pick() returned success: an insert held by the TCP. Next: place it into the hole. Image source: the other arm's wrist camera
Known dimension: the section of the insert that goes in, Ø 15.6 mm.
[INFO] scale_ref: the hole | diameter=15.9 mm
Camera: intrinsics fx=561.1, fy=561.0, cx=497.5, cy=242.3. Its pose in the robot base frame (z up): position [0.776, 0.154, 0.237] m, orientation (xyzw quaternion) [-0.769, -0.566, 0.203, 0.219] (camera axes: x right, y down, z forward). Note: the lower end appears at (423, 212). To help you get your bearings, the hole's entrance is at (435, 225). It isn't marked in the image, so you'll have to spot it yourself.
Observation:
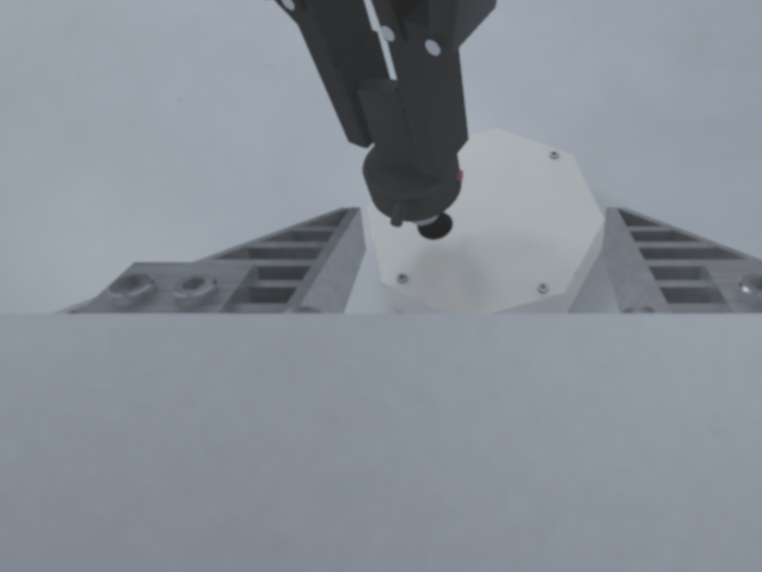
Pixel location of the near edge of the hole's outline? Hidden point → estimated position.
(438, 238)
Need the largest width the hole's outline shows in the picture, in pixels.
34 px
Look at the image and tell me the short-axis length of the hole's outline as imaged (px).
26 px
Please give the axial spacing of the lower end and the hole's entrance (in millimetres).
16 mm
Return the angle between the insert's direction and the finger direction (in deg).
1 deg
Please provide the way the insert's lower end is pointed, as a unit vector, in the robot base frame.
[0.02, -0.02, -1.00]
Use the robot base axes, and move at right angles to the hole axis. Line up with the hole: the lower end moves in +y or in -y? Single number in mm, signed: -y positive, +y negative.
-4
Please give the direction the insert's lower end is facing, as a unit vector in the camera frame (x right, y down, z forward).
[0.05, 0.58, 0.81]
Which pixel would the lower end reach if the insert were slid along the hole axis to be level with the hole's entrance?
(428, 232)
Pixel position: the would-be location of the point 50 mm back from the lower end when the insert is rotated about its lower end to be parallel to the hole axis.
(399, 130)
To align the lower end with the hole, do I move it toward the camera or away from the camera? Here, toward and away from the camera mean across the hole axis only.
Away
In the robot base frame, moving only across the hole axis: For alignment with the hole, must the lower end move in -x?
Yes
